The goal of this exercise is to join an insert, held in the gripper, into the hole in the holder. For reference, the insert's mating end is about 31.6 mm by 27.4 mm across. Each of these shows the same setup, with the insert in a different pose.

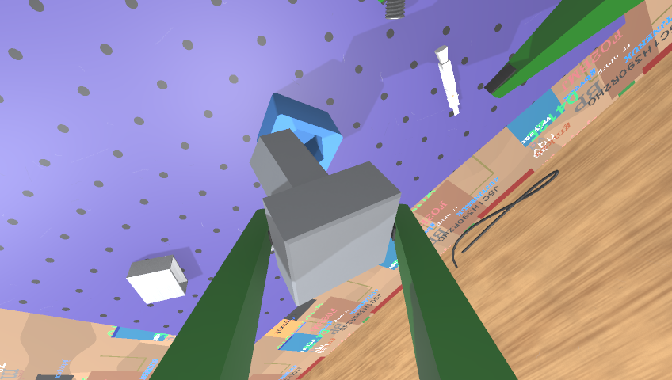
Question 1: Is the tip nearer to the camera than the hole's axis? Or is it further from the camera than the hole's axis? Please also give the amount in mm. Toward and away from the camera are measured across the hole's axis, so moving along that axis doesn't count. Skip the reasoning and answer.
nearer, 14 mm

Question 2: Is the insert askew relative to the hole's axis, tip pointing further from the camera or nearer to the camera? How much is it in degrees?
nearer, 8°

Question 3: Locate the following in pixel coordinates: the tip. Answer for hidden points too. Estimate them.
[277, 153]

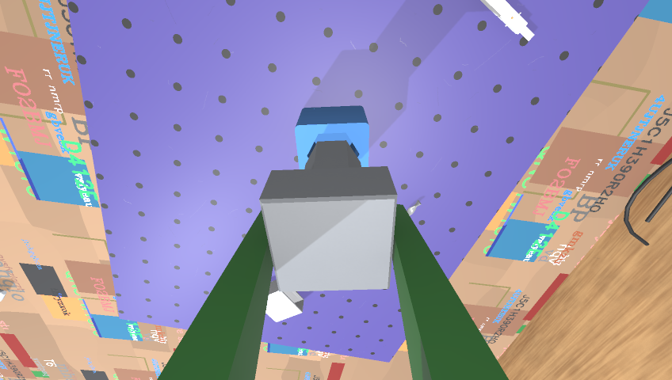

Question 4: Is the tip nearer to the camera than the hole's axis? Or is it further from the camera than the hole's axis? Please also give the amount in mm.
0 mm

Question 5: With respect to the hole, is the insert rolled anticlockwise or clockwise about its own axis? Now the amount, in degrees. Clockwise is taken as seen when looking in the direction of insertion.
0°

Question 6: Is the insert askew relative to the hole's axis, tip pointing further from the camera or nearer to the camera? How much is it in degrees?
0°

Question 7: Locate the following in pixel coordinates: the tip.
[333, 162]

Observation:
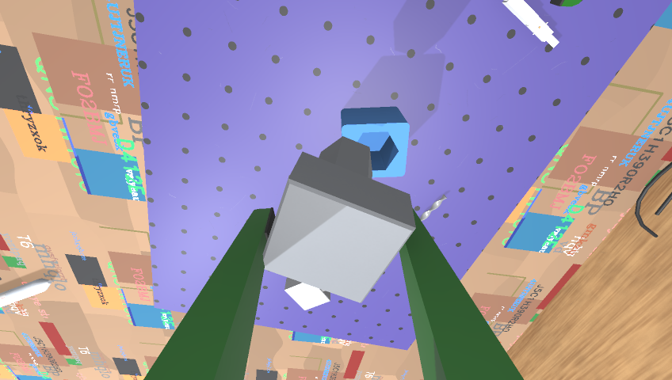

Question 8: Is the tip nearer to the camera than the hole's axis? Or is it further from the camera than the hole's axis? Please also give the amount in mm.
nearer, 10 mm

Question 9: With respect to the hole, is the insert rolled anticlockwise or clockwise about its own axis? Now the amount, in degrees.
clockwise, 23°

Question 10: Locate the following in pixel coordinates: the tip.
[347, 161]

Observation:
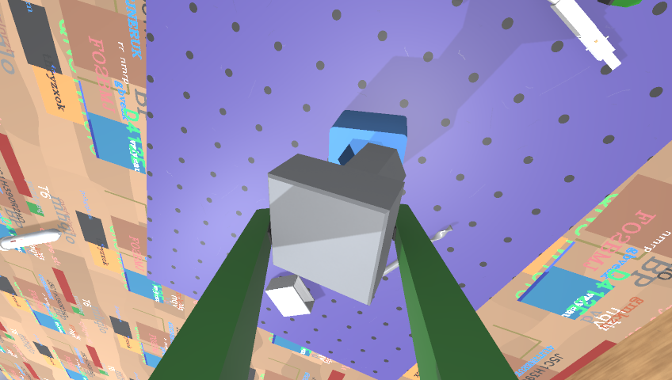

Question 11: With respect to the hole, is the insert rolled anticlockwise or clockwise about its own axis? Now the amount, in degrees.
clockwise, 2°

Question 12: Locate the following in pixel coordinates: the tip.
[378, 168]

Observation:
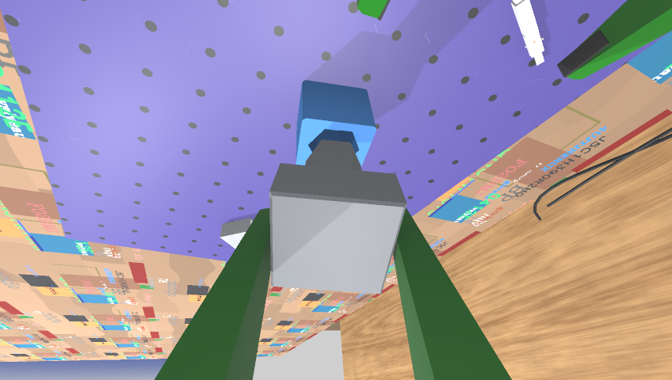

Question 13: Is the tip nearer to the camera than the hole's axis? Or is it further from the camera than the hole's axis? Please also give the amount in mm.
nearer, 2 mm

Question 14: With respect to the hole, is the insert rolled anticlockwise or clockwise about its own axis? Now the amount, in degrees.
anticlockwise, 5°

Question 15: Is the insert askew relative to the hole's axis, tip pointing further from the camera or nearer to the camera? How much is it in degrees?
further, 22°

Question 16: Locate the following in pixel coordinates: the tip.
[333, 162]

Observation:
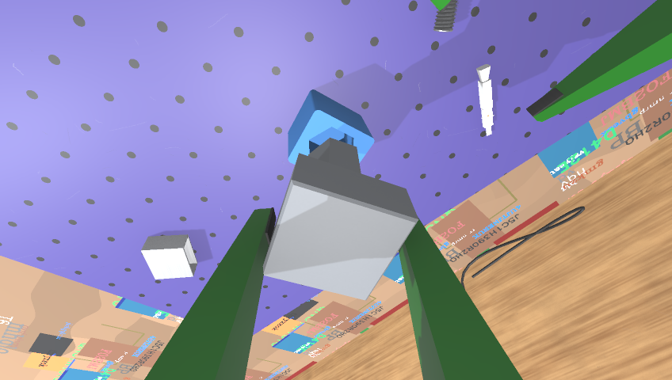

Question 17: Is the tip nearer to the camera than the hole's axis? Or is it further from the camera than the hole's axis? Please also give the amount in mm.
nearer, 2 mm

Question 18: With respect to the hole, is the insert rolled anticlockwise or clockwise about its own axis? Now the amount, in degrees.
anticlockwise, 11°

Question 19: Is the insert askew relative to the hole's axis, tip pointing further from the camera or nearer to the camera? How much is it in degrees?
further, 7°

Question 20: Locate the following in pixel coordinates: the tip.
[334, 162]

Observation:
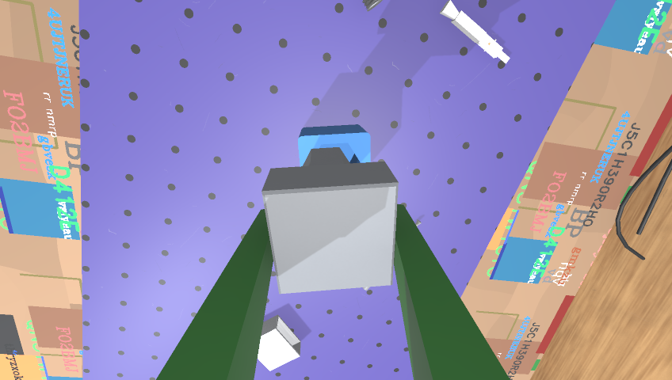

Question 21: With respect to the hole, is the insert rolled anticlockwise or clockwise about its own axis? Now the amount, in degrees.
0°

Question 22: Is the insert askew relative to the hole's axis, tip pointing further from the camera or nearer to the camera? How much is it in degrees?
nearer, 5°

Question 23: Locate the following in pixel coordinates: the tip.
[326, 170]
